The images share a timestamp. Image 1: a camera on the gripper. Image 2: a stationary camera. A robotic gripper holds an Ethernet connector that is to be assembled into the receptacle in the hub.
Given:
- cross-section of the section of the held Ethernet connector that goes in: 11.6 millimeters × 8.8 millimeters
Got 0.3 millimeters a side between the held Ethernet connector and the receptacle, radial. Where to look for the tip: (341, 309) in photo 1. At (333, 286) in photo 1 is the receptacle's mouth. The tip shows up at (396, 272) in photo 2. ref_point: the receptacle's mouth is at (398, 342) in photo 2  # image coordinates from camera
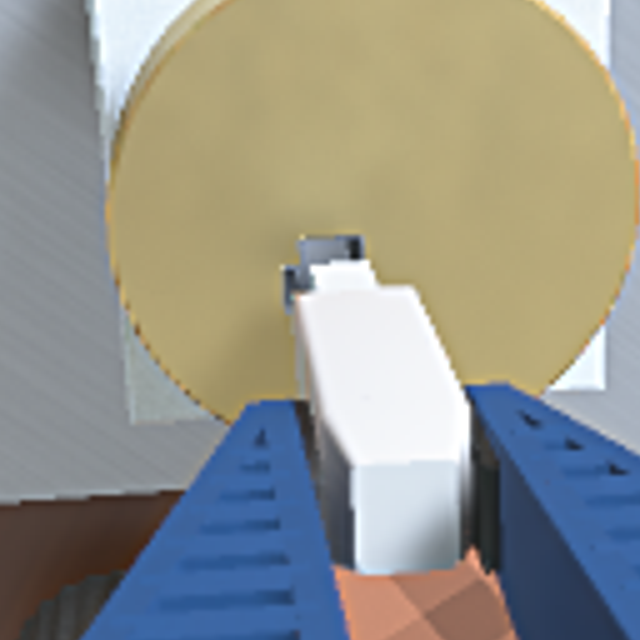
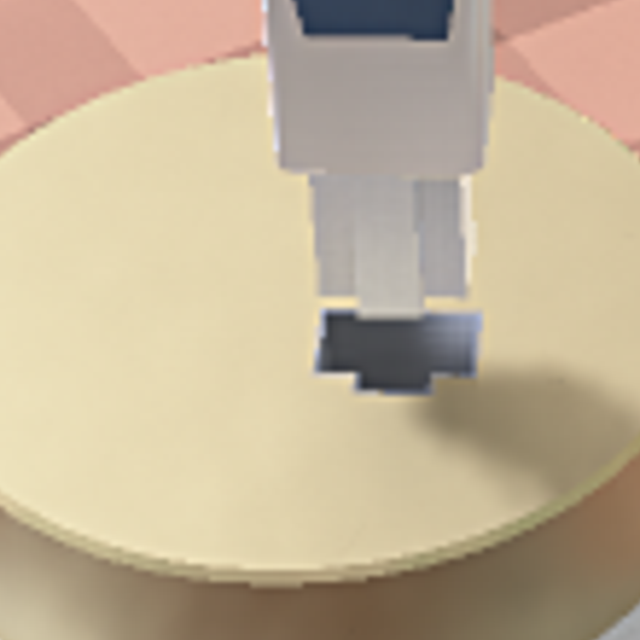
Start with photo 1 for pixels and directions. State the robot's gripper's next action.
It's lined up and straight, so slide it straight in.
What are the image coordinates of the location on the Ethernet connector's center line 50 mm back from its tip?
(405, 514)
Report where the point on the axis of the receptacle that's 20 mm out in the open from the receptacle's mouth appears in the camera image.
(352, 349)
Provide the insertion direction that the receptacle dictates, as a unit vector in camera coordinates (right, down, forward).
[0.01, -0.34, 0.94]
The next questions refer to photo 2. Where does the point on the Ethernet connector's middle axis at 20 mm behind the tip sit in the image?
(383, 73)
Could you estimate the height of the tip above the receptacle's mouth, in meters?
0.007 m
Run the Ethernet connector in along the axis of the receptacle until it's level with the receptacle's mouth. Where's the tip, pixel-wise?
(400, 341)
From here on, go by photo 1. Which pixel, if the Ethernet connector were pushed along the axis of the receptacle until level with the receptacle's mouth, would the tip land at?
(334, 287)
